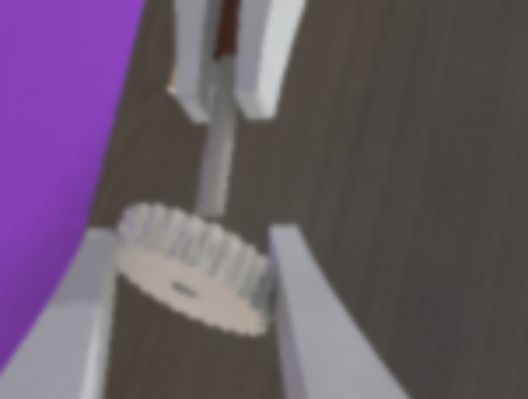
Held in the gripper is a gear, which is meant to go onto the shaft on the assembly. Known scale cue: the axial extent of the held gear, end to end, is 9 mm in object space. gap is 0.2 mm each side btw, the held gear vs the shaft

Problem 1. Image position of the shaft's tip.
[209, 211]

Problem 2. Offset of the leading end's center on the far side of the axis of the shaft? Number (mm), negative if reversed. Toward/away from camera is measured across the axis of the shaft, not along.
+1.8

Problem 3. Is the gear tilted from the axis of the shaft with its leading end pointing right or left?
Right

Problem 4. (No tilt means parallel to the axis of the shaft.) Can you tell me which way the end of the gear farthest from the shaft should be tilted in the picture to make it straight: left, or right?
Right

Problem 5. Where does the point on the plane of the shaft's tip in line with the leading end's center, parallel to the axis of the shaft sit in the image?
[208, 215]

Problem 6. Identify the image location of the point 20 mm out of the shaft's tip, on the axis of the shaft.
[194, 309]

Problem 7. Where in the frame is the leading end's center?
[202, 250]

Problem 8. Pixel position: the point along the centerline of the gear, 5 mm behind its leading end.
[192, 272]
